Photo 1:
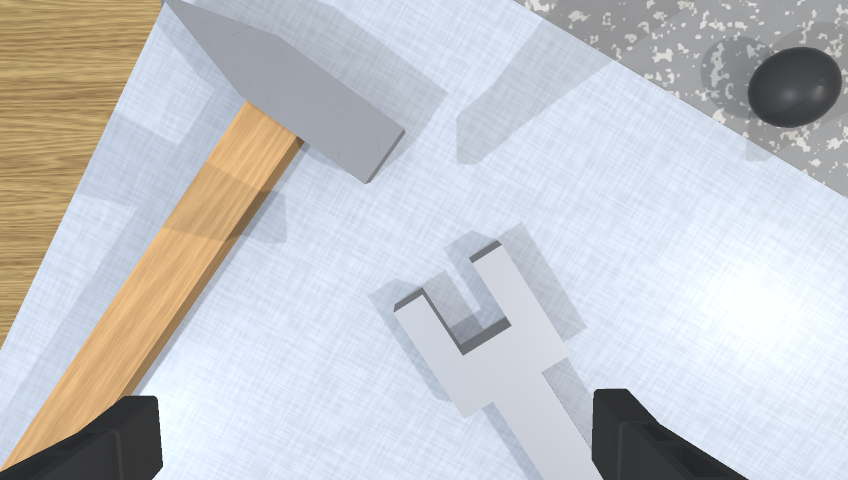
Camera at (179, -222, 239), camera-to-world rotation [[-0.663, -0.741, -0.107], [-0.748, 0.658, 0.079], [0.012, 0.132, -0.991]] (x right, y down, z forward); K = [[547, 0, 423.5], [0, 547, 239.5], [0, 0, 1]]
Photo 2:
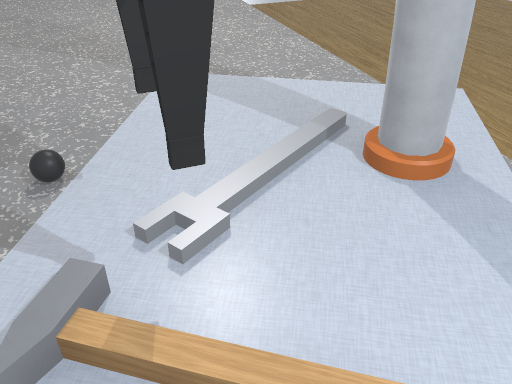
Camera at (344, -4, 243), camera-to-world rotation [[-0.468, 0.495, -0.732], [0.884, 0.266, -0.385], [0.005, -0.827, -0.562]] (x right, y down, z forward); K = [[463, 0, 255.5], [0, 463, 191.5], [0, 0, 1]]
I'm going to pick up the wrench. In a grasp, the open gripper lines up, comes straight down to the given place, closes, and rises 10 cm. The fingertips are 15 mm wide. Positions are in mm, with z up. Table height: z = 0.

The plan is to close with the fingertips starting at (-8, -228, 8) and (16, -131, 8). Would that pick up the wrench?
Yes.
